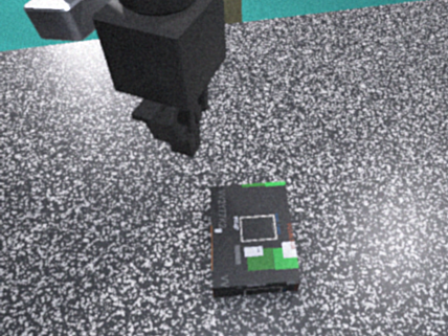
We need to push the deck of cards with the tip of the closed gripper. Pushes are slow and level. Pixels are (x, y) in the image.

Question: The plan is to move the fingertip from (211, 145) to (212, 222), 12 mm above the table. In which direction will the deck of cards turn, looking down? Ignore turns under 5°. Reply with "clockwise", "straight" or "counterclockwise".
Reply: counterclockwise
